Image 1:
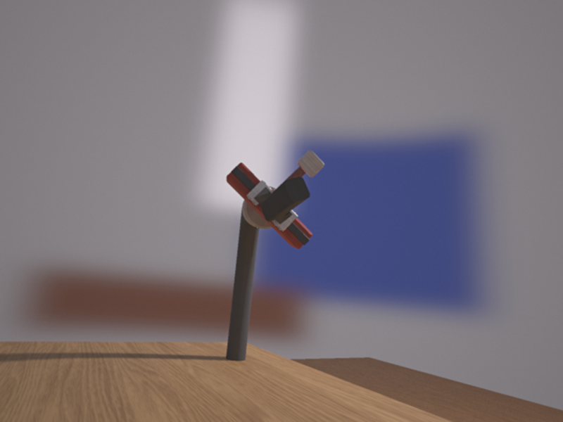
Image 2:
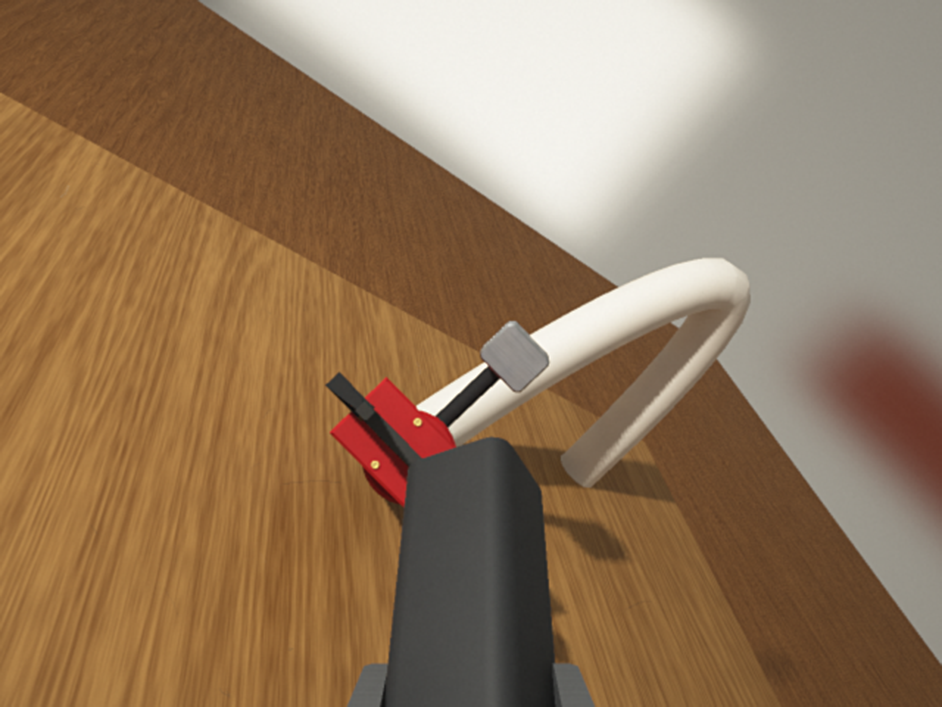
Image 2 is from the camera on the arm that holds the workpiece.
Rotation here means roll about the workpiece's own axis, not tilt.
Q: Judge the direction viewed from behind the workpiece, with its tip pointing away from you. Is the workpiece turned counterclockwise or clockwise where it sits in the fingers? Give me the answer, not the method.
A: counterclockwise
